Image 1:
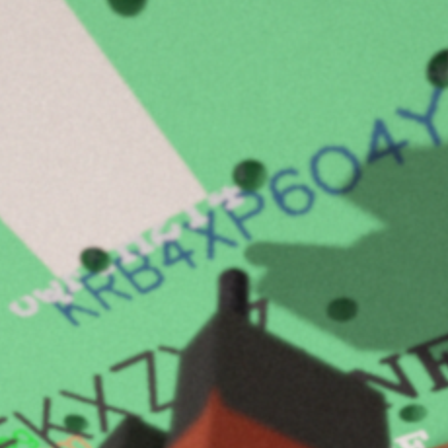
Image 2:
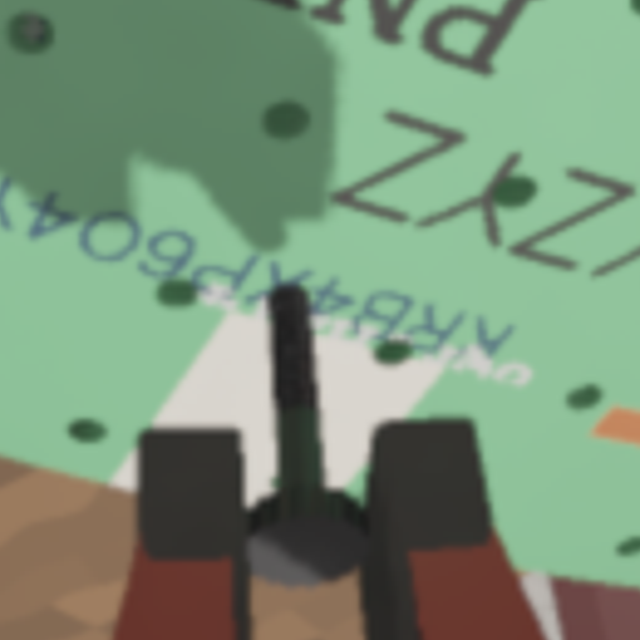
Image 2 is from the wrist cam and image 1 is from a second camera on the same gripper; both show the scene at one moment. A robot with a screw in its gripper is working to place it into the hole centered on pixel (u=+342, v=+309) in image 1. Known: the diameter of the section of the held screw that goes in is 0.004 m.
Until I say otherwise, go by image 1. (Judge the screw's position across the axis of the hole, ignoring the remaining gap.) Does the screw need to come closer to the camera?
No.

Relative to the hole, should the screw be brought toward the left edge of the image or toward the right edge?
It should be brought toward the right edge.

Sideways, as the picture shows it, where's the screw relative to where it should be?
Too far left

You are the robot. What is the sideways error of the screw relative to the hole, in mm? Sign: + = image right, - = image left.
-13.3 mm
